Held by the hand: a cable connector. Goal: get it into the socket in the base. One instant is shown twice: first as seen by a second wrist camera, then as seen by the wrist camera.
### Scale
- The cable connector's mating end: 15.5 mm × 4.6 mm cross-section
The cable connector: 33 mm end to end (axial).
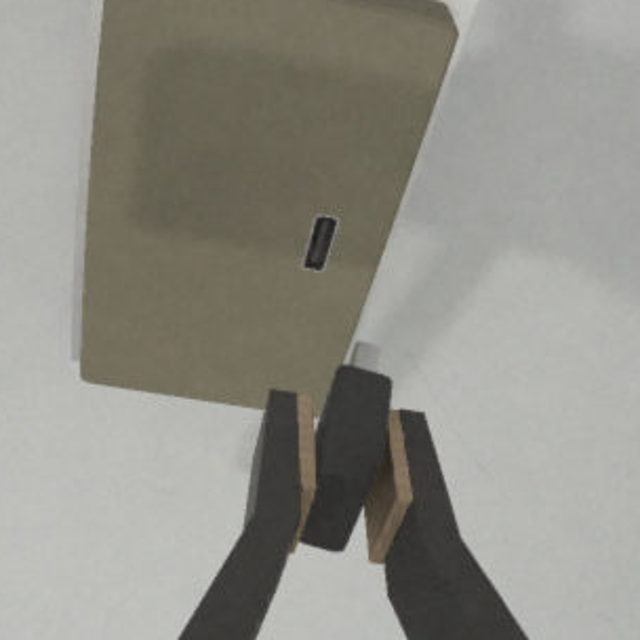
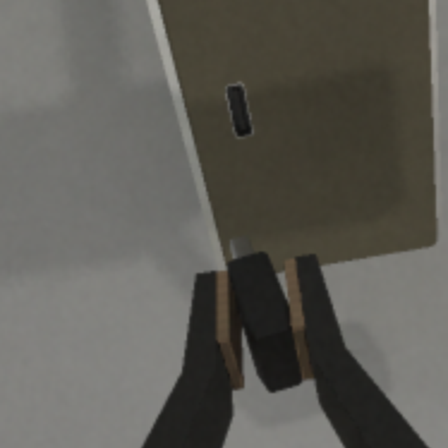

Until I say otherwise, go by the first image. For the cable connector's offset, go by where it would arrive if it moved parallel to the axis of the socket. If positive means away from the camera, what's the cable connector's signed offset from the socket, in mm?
-14.3 mm
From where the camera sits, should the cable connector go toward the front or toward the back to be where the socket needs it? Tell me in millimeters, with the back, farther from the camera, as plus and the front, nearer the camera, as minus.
+14.3 mm
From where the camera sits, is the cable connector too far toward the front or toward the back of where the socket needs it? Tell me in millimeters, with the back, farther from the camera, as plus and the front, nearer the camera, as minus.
-14.3 mm
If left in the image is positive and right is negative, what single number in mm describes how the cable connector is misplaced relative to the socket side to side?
-6.6 mm
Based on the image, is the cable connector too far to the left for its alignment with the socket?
No
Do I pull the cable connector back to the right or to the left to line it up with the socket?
left
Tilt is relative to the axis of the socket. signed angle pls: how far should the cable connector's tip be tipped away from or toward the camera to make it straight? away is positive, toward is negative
-8°
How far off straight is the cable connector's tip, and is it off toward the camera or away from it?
8°, away from the camera
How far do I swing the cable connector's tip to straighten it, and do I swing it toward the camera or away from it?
8°, toward the camera
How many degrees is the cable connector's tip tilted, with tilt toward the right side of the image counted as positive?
8°
